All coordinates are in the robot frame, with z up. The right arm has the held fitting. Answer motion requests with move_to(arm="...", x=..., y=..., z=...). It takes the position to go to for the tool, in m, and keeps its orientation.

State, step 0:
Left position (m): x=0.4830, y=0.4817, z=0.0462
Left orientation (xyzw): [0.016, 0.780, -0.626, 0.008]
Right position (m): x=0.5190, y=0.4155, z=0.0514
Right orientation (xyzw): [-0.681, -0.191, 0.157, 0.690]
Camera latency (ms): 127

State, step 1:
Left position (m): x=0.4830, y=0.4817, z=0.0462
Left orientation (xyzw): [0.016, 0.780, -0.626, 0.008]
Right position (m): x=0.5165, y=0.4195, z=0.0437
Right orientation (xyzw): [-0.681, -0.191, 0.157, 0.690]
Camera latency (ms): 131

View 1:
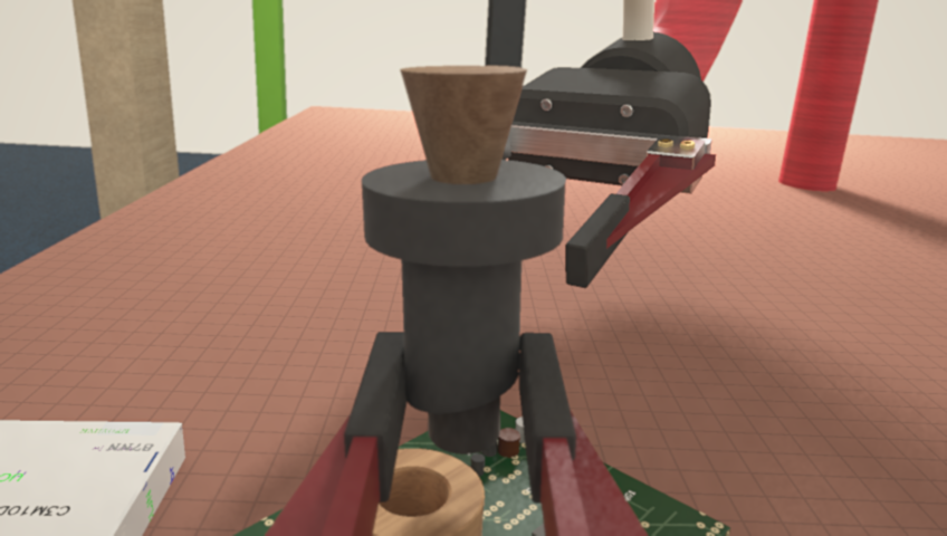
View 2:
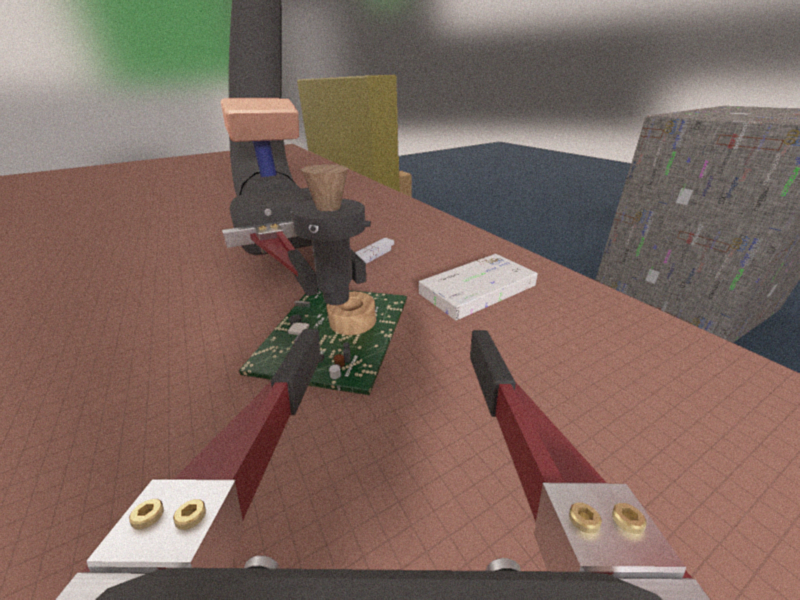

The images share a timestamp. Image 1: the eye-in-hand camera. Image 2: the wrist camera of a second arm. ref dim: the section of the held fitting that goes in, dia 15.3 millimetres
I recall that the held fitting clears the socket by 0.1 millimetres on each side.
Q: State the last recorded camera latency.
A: 131 ms
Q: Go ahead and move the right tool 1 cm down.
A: move_to(arm="right", x=0.5165, y=0.4195, z=0.0337)
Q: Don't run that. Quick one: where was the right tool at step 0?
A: x=0.5190, y=0.4155, z=0.0514
